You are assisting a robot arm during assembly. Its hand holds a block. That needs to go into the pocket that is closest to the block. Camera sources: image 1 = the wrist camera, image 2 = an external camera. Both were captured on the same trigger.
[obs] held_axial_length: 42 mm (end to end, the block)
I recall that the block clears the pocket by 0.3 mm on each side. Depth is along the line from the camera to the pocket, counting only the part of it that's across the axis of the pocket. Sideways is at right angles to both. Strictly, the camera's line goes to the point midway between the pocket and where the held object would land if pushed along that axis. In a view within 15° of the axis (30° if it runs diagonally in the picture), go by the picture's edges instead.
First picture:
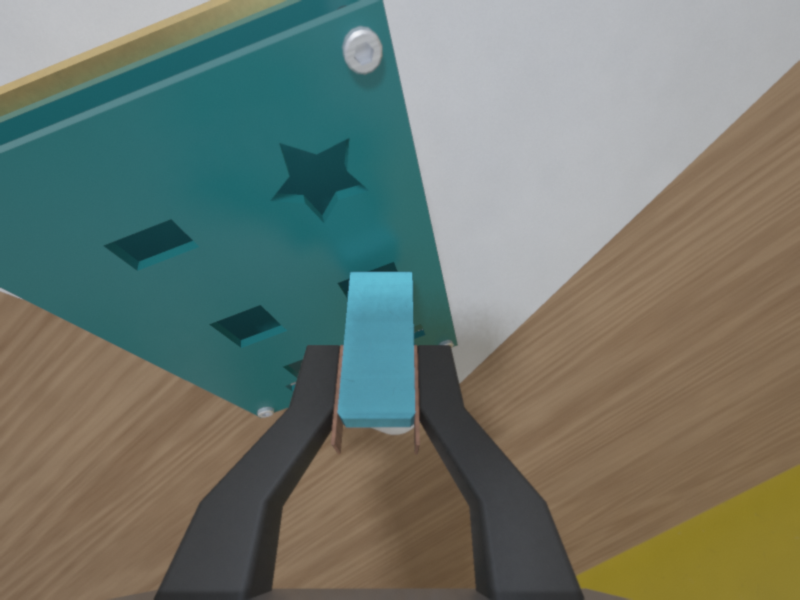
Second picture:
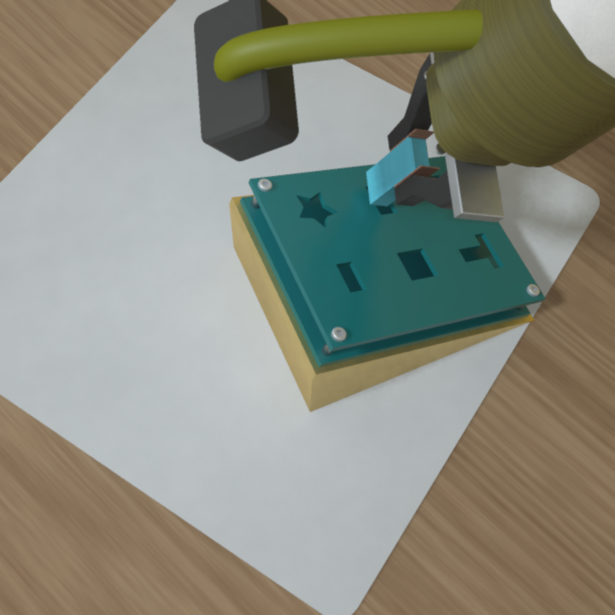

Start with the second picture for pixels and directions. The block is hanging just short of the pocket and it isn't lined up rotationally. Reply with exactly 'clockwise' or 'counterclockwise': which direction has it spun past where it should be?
clockwise
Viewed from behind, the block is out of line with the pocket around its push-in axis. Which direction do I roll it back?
Counterclockwise
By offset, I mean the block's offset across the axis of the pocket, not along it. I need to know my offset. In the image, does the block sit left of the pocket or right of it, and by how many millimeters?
Left of it, 5.1 mm
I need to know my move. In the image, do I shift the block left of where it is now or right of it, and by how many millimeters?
Right of it, 5.1 mm
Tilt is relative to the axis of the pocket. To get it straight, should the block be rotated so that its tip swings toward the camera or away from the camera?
Toward the camera
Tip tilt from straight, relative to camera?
11° away from the camera.
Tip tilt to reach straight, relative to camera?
11° toward the camera.
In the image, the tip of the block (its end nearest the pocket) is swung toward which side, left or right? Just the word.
left
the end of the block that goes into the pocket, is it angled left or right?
left
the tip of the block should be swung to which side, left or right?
right
